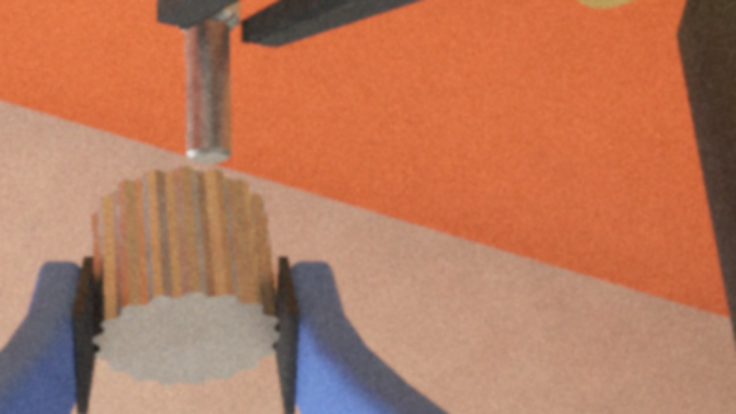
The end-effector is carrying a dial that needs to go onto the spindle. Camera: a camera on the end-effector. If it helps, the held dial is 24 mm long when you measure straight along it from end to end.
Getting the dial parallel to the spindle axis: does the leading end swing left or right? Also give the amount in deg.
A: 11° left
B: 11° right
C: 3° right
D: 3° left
C
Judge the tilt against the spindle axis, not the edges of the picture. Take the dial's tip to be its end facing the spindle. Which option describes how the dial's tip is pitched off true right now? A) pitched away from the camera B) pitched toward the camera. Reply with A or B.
A
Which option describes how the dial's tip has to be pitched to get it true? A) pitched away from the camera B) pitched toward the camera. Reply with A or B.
B
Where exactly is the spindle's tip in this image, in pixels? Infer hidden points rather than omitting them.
[209, 158]
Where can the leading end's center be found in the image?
[178, 221]
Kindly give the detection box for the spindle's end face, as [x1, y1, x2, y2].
[191, 152, 227, 163]
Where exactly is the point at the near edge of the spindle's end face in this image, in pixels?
[209, 152]
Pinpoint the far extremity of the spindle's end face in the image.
[209, 163]
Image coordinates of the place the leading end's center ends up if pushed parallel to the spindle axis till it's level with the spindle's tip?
[178, 158]
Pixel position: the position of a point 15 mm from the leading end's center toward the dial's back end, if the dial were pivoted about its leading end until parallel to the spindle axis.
[179, 307]
